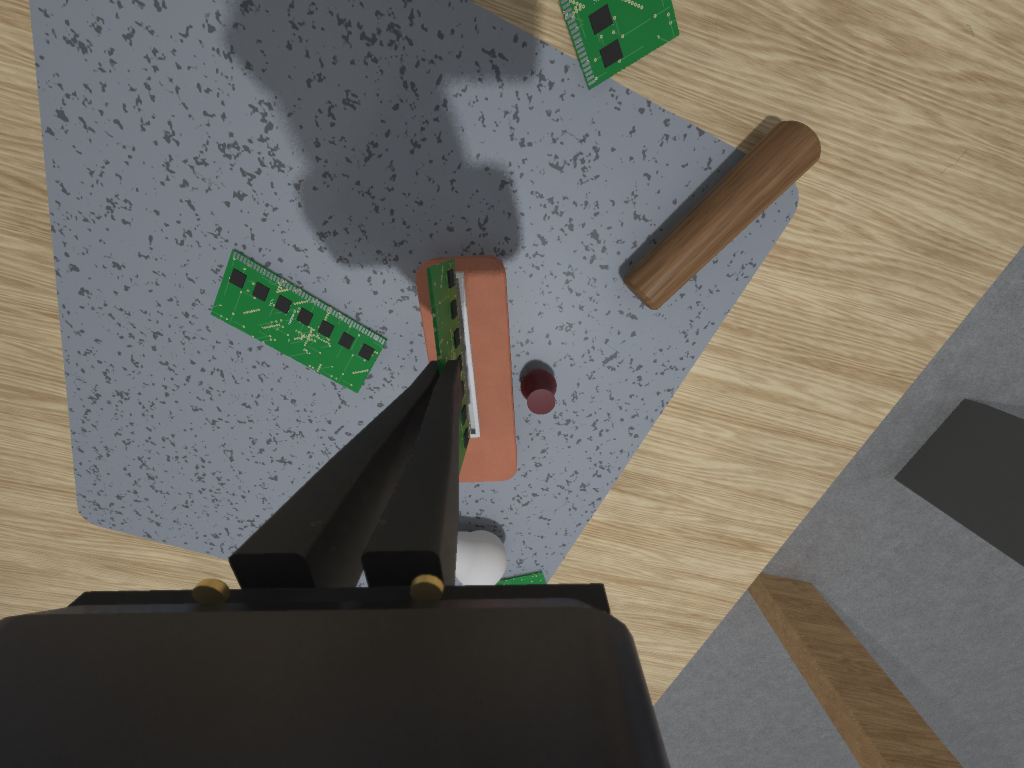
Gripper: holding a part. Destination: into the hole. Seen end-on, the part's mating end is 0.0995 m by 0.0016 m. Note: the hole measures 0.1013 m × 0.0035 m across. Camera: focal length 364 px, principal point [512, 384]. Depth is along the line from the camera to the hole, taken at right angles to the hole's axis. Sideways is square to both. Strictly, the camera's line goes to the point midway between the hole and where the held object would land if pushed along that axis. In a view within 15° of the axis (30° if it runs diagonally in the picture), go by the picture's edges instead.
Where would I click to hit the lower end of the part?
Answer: [461, 356]
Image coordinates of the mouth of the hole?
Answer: [464, 363]
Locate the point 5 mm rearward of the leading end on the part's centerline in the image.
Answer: [460, 359]
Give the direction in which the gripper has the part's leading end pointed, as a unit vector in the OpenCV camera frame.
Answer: [0.05, -0.39, 0.92]
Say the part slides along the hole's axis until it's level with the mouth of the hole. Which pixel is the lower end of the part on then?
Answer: [466, 343]
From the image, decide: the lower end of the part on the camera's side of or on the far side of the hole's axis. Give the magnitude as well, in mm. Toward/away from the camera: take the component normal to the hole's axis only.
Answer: Camera's side, 12.9 mm
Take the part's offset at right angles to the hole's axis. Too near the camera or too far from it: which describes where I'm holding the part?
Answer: Too near the camera.
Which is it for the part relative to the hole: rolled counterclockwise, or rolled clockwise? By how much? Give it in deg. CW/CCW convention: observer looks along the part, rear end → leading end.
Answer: Clockwise, 1°
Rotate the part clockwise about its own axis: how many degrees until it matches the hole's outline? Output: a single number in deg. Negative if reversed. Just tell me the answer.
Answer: -1
